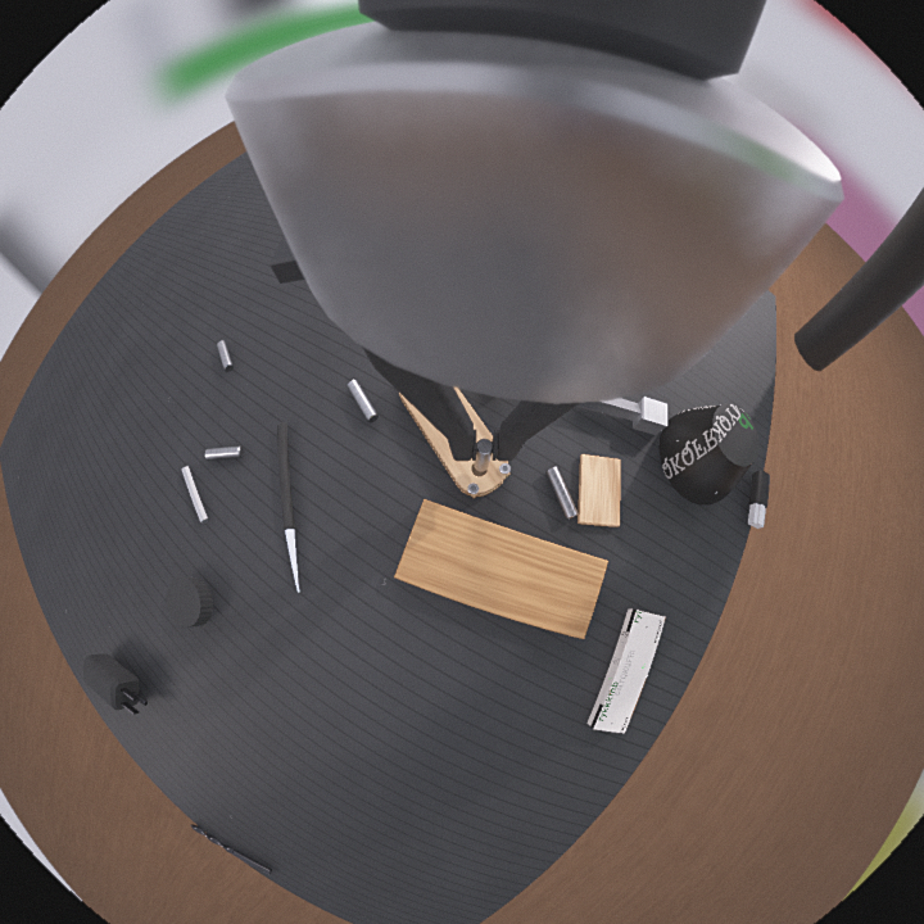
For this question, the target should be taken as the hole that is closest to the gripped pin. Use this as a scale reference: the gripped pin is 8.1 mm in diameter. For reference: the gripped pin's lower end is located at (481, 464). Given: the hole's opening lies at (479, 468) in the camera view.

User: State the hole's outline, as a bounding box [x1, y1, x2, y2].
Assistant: [471, 461, 487, 476]
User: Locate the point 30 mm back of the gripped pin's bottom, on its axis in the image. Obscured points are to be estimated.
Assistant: (484, 447)
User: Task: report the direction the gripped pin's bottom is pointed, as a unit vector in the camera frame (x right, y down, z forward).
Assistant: [0.00, 0.28, 0.96]
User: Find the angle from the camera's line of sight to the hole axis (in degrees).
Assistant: 17°
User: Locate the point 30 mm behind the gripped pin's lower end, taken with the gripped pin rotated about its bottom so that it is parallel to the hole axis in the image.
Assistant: (484, 446)
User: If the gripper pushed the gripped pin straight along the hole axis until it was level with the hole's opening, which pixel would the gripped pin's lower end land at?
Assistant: (480, 468)
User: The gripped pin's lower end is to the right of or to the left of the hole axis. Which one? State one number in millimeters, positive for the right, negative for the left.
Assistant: 0.7
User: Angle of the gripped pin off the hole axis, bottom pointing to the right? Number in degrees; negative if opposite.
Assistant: 0
